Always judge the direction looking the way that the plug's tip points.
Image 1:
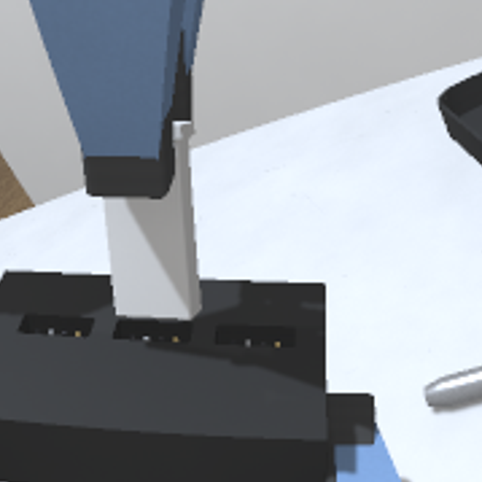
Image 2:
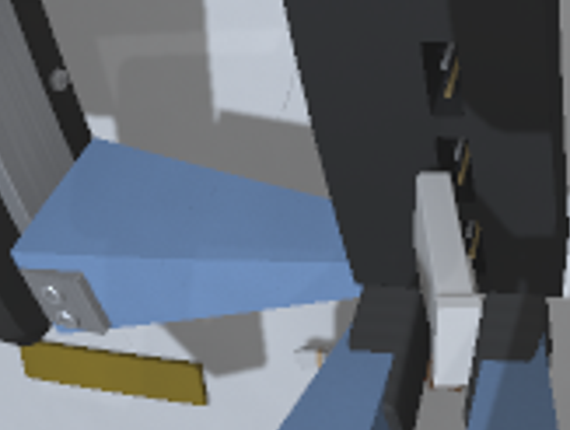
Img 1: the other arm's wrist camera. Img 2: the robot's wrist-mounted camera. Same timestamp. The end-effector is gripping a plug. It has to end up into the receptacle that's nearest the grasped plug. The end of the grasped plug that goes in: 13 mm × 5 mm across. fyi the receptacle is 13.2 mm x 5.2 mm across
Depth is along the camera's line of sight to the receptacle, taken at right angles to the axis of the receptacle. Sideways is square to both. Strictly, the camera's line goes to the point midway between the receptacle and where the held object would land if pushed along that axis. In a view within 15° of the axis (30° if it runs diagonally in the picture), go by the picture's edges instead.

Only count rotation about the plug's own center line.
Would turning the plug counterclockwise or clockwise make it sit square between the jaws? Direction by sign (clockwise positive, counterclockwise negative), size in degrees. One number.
-10
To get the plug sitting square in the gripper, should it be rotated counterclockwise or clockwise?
counterclockwise
